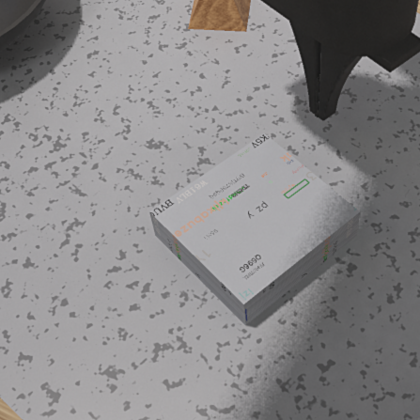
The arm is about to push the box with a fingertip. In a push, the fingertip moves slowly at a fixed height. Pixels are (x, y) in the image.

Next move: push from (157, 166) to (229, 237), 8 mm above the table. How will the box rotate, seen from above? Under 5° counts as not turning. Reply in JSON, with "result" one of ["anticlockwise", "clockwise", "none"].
{"result": "anticlockwise"}
